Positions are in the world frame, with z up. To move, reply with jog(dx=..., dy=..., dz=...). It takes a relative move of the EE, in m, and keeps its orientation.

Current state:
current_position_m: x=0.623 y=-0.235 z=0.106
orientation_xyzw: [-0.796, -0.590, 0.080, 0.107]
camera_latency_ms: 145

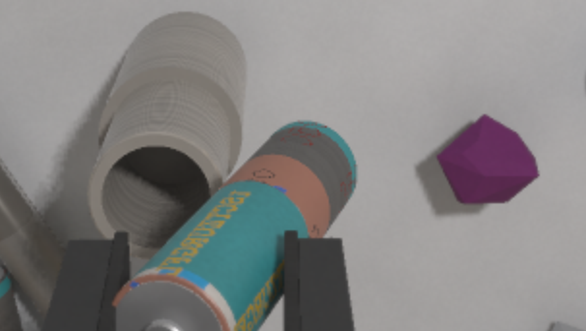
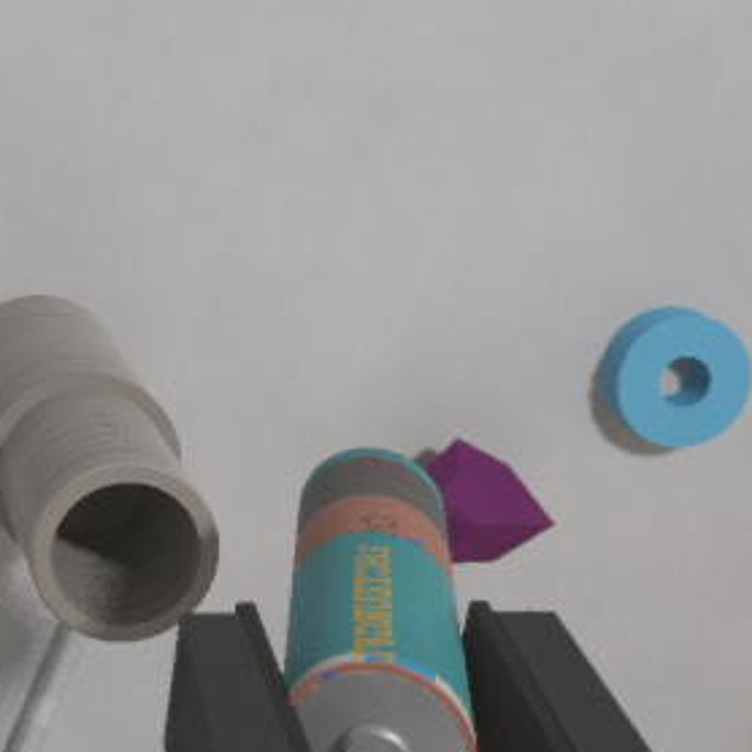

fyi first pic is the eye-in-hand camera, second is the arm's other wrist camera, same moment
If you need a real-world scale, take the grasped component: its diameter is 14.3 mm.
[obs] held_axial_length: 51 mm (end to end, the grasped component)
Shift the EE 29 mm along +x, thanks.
jog(dx=0.029, dy=0.000, dz=0.000)
